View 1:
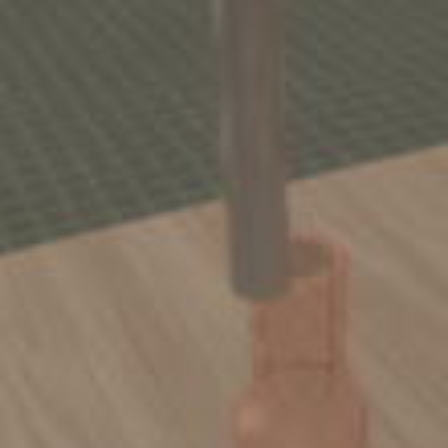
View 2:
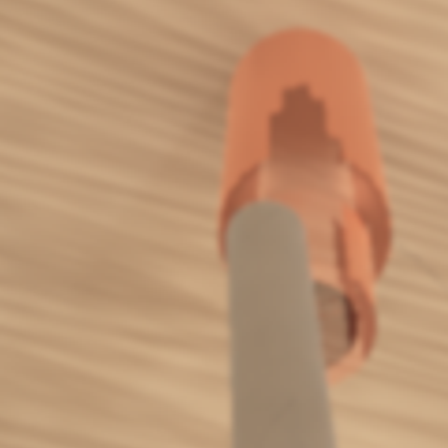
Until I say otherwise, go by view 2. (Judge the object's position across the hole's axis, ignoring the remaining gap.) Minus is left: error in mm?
-5.6 mm
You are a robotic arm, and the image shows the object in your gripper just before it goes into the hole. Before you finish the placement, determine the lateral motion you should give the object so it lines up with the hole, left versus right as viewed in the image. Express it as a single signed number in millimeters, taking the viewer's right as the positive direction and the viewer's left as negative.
+5.6 mm
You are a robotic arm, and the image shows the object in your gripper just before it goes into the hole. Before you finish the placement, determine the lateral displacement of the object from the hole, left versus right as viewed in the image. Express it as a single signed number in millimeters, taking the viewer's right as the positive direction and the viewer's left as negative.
-5.6 mm
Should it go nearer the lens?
No
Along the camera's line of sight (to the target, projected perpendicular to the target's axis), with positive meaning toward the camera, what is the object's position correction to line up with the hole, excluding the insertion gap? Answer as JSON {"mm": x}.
{"mm": -14.0}
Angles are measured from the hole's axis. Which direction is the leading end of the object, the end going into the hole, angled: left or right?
left
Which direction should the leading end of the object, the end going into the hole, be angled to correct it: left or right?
right
